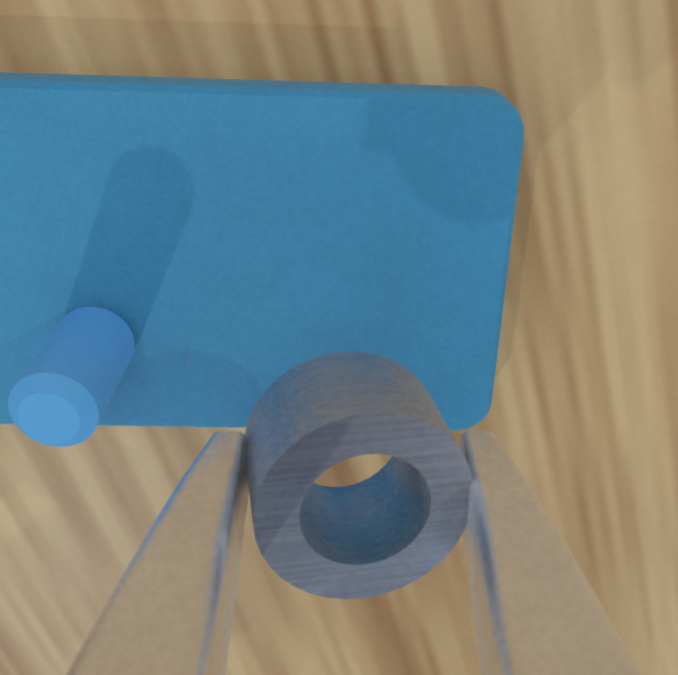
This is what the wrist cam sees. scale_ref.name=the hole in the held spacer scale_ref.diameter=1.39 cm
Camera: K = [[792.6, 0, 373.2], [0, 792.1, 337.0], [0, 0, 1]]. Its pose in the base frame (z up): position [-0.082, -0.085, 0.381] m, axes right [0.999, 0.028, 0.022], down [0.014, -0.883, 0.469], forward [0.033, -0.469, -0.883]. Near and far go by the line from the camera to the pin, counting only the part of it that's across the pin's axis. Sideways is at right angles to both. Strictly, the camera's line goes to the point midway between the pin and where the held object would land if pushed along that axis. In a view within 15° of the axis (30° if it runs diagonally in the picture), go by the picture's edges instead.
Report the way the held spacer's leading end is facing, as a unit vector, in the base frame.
[-0.18, -0.06, -0.98]
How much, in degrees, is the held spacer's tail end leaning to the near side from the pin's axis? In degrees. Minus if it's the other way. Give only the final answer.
+7
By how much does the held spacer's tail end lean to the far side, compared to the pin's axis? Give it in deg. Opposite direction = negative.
-7
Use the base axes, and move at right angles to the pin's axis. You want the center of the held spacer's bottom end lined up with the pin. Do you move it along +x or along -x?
-x
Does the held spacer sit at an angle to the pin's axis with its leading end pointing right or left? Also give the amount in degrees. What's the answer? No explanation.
Left, 9°
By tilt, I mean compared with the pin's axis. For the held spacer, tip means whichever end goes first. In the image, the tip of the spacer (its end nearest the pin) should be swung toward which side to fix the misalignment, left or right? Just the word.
right
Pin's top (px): (48, 418)
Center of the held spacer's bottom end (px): (342, 438)
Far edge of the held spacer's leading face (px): (313, 516)
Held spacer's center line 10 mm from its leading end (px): (358, 486)
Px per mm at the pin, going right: 8.5
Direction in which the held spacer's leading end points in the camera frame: [-0.21, -0.41, 0.89]
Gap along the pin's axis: 4 mm
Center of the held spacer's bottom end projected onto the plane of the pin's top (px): (342, 418)
